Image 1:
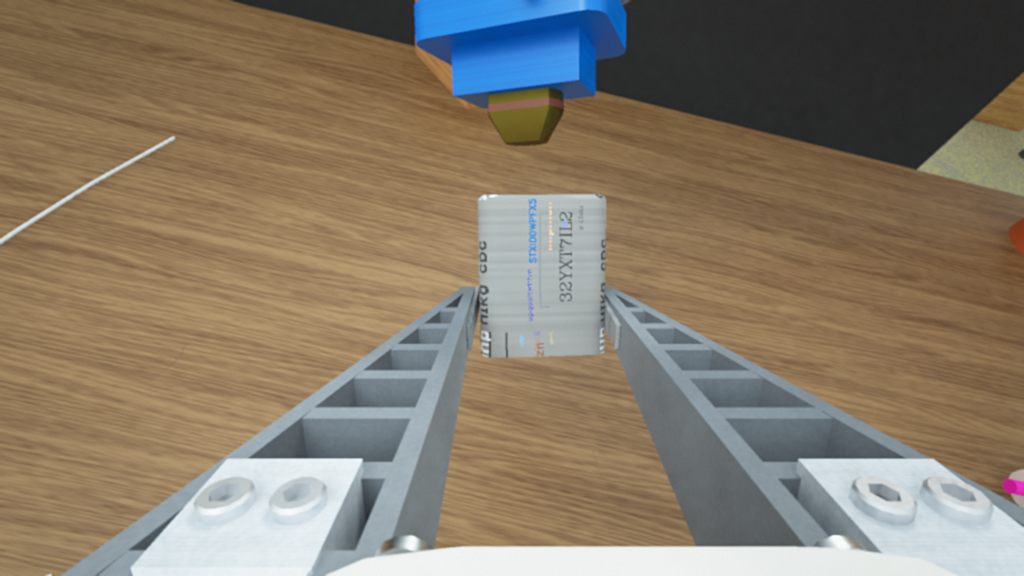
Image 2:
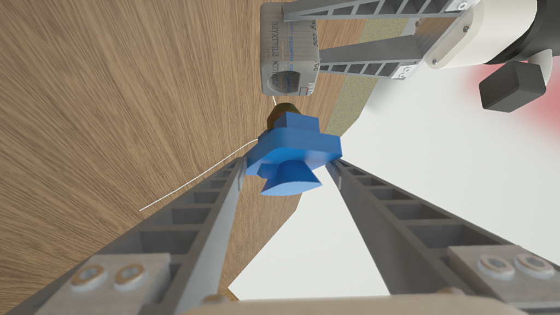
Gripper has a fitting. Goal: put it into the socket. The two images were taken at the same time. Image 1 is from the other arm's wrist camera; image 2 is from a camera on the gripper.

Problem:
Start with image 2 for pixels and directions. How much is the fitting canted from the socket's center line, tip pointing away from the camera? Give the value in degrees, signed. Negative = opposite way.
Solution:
-1
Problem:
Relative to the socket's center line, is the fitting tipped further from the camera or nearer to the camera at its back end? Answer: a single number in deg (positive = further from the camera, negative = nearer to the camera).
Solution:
+1
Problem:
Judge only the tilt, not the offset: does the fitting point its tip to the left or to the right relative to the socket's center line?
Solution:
Left
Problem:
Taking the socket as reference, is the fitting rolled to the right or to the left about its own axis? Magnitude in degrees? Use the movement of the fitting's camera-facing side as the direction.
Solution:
26° right
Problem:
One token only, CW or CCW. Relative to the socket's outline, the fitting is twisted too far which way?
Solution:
CW
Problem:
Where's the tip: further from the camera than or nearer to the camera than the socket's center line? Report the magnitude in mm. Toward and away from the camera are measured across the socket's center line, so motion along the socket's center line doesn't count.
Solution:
1 mm further
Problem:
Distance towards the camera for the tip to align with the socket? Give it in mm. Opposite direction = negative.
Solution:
+1
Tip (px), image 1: (526, 143)
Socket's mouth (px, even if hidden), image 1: (531, 198)
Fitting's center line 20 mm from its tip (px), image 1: (525, 77)
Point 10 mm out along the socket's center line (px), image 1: (531, 167)
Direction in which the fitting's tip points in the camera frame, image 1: [0.02, 0.99, 0.16]
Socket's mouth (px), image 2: (287, 83)
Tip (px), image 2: (284, 107)
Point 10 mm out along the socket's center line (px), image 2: (287, 96)
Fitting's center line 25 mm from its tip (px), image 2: (286, 143)
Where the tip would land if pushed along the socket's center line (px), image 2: (283, 84)
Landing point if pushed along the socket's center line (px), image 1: (526, 199)
